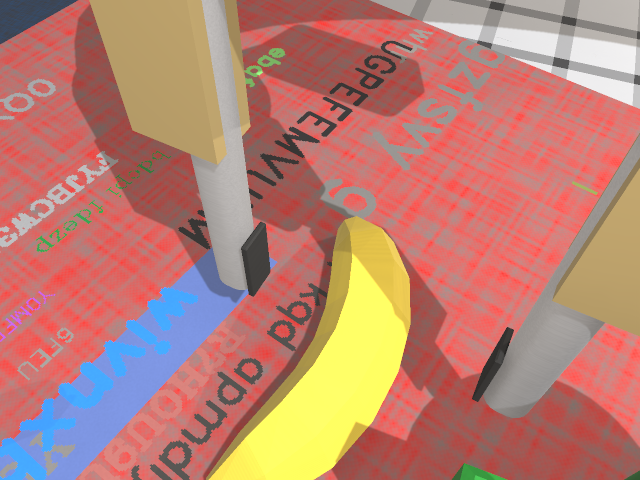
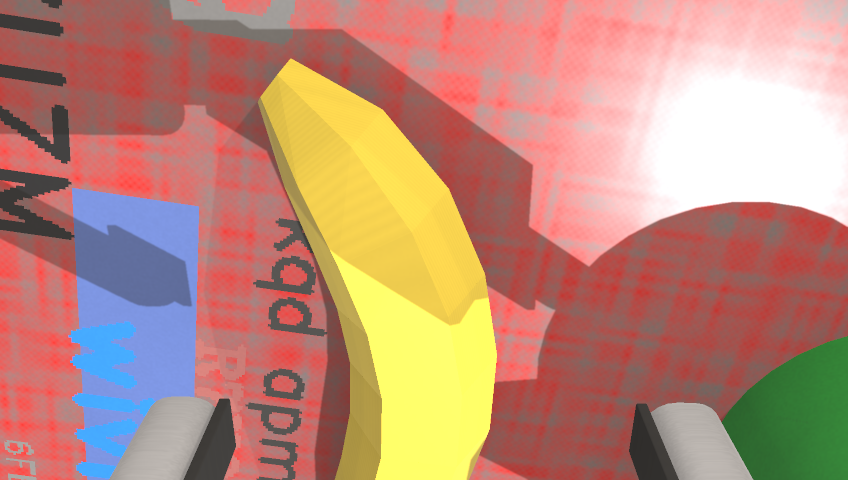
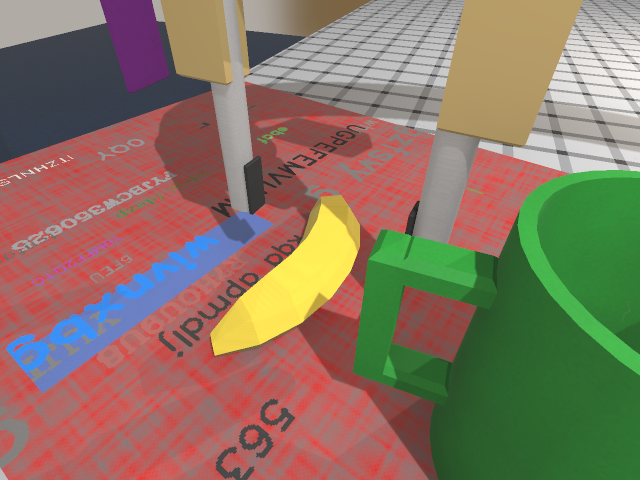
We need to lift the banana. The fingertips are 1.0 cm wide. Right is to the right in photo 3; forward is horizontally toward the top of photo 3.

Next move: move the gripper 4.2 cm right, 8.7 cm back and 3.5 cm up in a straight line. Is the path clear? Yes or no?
No
